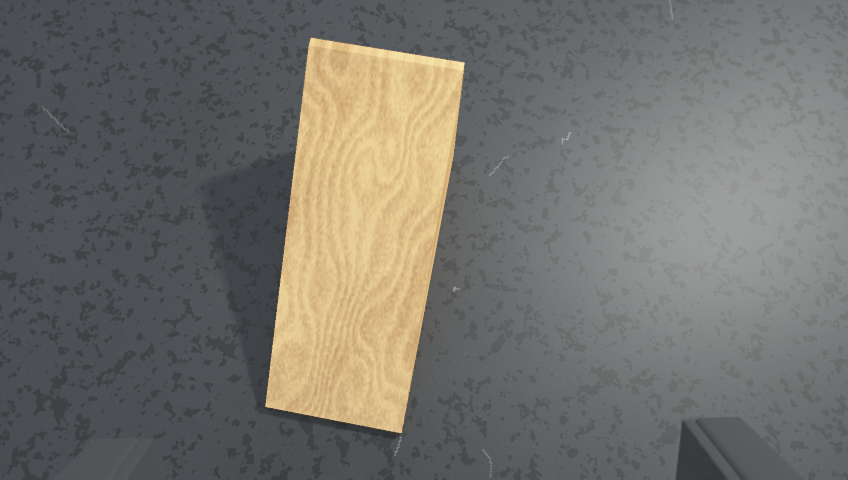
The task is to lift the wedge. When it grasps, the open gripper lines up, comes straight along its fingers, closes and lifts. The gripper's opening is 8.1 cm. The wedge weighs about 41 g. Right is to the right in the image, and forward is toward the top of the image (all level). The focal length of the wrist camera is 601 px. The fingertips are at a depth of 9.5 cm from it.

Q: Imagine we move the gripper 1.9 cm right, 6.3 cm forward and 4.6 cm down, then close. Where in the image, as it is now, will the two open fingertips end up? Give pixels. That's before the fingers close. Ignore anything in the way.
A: [339, 210] and [646, 201]

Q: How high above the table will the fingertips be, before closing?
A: 1.2 cm

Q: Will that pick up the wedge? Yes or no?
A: No
